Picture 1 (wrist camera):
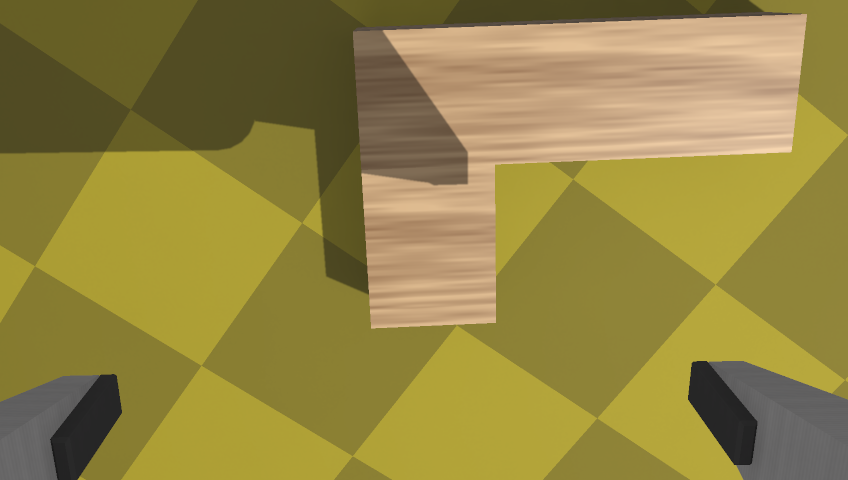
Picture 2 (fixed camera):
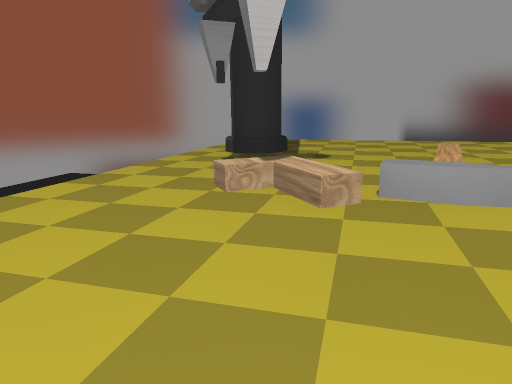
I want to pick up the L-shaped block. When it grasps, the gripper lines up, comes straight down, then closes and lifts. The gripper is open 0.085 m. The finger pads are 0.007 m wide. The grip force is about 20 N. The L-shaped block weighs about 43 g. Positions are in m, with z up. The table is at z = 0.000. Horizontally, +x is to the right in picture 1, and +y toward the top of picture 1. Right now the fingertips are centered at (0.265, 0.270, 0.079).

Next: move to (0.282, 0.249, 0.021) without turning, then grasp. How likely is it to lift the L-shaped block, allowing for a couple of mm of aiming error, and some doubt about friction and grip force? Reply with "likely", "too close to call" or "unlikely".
unlikely

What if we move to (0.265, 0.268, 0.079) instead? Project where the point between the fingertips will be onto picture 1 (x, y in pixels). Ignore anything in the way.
(407, 394)

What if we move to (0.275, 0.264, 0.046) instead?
(460, 327)

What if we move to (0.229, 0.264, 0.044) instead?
(219, 325)
